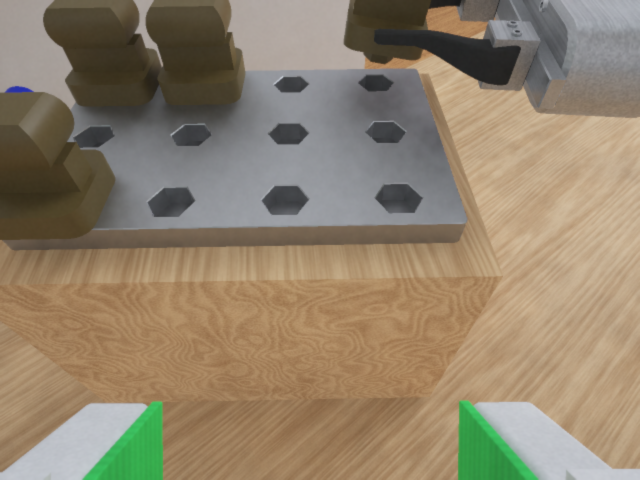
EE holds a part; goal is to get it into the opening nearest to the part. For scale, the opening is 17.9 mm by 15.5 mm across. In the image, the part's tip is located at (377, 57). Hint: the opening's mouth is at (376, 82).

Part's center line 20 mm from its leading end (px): (387, 15)
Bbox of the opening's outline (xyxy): [359, 74, 392, 90]
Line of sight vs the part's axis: 66°
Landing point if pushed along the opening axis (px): (376, 73)
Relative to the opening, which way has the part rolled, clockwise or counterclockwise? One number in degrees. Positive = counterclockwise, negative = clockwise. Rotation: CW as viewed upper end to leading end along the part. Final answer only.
-7
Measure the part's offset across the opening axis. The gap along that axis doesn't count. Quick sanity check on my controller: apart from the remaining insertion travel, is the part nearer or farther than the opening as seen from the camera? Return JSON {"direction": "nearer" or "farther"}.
{"direction": "farther"}
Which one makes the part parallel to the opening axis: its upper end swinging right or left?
Left
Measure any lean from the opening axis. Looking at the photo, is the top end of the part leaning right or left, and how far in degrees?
Right, 8°
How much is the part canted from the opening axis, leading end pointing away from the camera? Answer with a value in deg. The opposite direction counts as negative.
-2
